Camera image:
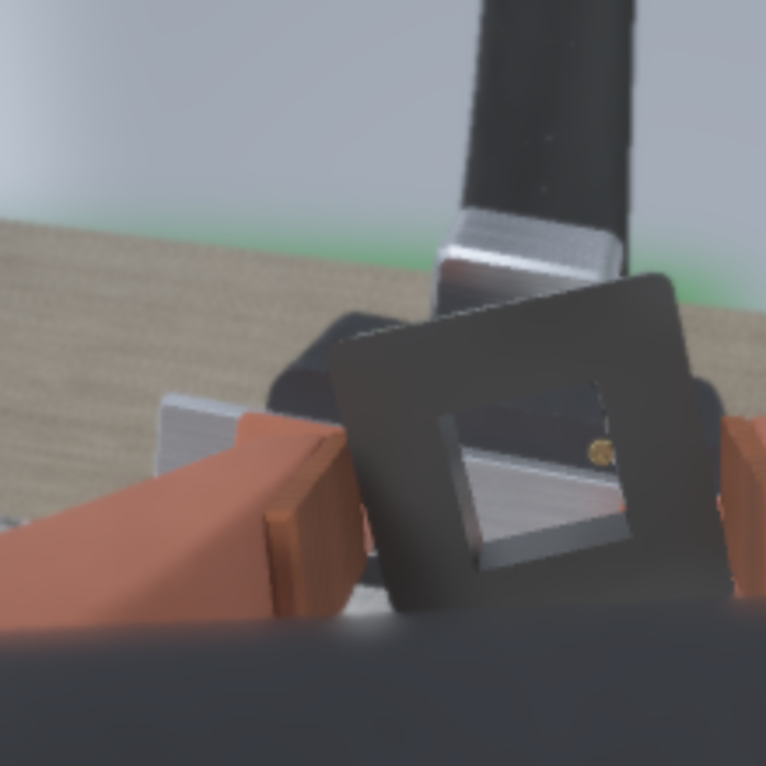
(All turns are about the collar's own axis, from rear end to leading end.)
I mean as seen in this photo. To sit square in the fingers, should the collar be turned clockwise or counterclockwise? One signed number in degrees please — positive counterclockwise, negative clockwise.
-10
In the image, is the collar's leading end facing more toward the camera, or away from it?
away
